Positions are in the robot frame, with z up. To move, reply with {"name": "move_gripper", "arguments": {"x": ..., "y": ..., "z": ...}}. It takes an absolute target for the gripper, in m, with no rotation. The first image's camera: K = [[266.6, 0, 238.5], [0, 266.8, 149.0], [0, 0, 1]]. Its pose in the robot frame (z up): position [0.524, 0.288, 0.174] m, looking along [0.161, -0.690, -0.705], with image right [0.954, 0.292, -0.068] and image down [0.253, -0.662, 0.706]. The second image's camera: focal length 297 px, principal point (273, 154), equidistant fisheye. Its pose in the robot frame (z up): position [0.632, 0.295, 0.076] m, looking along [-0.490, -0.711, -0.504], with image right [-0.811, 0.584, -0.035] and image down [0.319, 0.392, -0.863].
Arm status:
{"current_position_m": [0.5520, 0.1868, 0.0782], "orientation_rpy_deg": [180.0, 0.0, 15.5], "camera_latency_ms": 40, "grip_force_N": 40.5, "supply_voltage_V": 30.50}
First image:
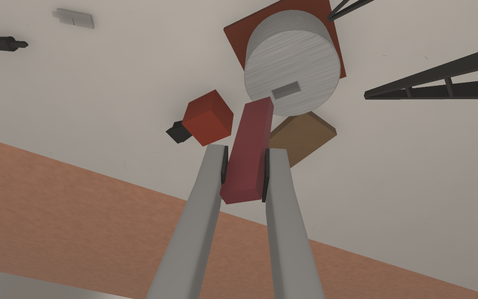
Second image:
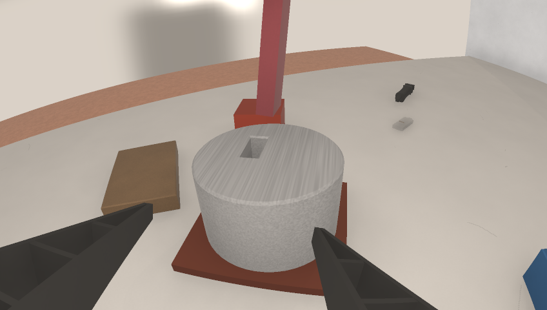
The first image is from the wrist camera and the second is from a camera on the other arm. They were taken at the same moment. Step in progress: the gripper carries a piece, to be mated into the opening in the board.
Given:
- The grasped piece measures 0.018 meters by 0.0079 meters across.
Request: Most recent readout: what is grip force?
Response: 40.5 N
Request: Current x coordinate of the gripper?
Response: 0.5520 m
